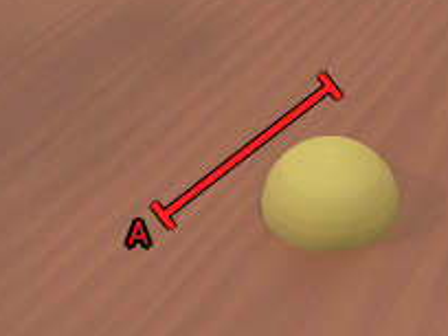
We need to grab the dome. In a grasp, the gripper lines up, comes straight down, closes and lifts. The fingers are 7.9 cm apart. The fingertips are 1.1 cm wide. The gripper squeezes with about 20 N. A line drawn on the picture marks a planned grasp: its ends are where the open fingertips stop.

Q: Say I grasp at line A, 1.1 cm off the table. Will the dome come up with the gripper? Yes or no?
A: No
